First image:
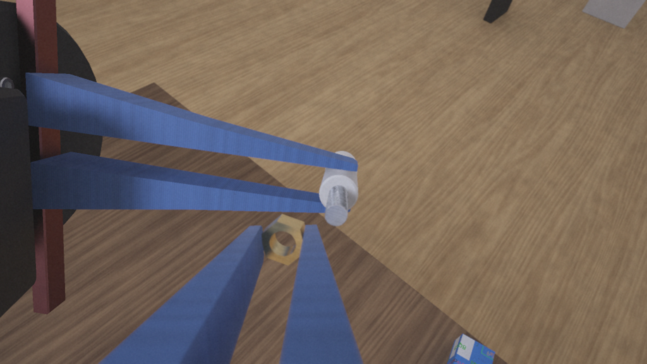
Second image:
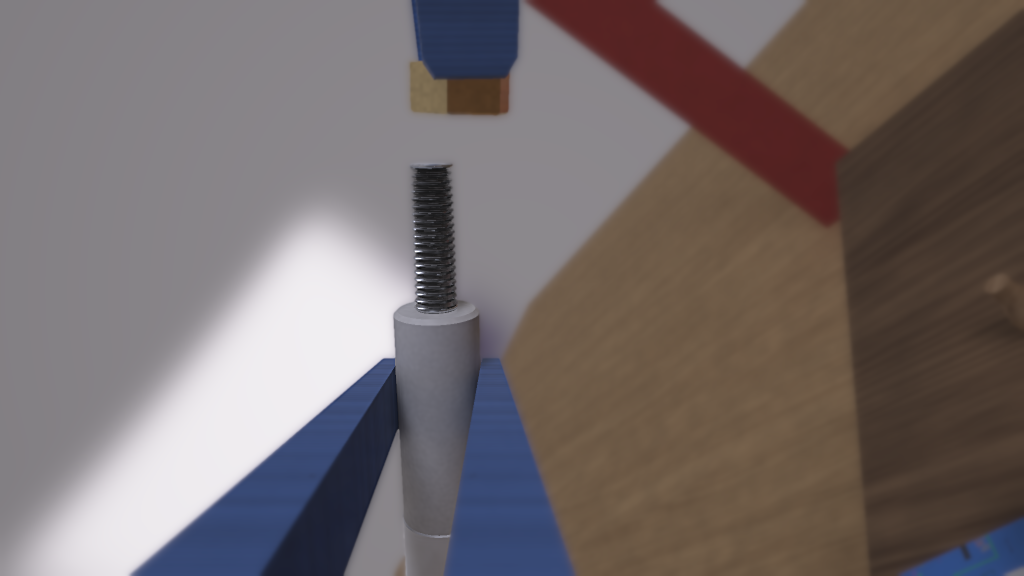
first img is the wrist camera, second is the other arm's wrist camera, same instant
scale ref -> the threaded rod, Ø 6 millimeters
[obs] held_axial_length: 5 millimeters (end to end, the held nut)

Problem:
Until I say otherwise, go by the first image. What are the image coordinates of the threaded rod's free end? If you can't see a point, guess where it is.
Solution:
(336, 215)
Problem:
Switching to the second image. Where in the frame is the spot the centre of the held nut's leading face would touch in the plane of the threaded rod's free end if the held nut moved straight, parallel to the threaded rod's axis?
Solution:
(462, 167)
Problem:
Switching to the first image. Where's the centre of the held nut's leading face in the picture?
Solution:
(287, 234)
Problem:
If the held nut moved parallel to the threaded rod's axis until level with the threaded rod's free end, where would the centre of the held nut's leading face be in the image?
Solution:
(291, 226)
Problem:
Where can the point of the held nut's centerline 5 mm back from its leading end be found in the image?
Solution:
(282, 243)
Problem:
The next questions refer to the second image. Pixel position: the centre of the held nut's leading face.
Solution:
(460, 113)
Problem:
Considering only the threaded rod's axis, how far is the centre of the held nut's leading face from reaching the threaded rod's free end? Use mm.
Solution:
5.7 mm
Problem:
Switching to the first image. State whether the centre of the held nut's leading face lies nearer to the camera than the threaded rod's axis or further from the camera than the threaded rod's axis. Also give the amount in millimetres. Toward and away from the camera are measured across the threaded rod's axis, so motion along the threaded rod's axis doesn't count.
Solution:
6.0 mm further
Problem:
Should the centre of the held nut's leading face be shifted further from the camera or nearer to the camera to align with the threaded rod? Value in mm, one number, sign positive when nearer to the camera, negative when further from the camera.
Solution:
+6.0
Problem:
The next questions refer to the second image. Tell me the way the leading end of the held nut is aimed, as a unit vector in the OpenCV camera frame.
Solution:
[-0.03, 0.95, 0.30]
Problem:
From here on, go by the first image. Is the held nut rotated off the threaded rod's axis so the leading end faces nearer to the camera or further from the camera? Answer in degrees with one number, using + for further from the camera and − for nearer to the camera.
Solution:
-3
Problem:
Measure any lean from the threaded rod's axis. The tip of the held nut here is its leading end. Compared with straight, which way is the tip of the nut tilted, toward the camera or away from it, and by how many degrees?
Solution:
Toward the camera, 3°
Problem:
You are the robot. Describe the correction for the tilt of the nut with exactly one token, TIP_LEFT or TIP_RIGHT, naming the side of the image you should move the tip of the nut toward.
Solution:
TIP_LEFT
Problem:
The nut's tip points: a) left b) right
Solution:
b
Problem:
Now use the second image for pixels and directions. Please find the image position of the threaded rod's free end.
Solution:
(431, 163)
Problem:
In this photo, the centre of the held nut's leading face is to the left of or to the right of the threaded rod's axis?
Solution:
right
